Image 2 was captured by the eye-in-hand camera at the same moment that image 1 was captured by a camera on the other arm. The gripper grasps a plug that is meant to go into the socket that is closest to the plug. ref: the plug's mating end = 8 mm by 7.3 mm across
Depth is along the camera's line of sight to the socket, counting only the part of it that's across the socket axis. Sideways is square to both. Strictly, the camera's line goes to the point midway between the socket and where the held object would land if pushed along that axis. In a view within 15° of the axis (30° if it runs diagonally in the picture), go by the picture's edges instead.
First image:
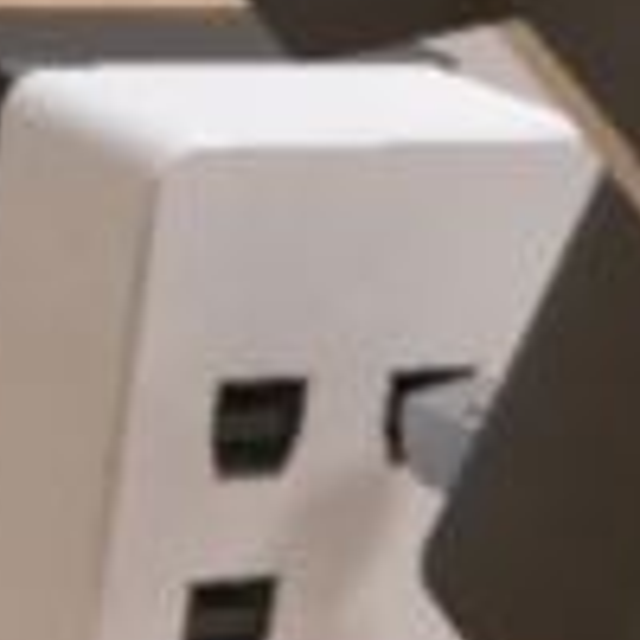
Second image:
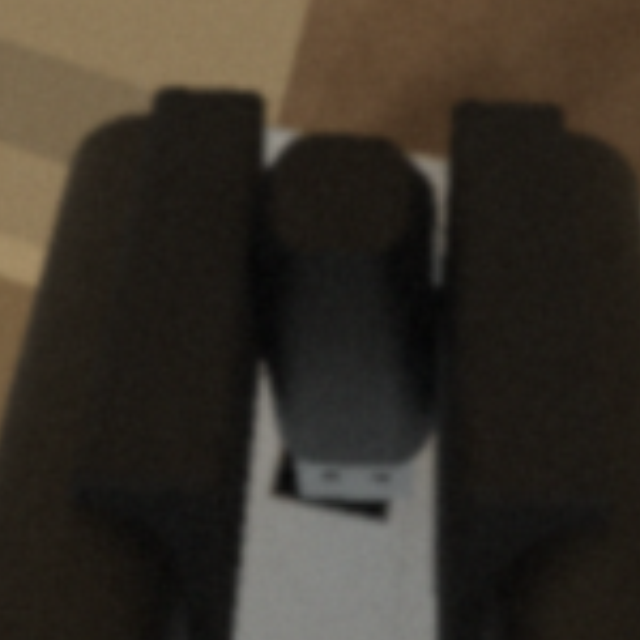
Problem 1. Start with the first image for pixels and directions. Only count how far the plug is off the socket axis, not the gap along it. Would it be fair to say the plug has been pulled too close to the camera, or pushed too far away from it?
pulled
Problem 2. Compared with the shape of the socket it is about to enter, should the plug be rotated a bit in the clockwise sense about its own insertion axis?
Yes
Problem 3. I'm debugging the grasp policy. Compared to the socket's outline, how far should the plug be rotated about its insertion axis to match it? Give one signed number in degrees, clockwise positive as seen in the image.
10°
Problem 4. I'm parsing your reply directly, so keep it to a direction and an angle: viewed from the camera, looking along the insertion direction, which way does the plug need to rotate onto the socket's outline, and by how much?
clockwise 10°
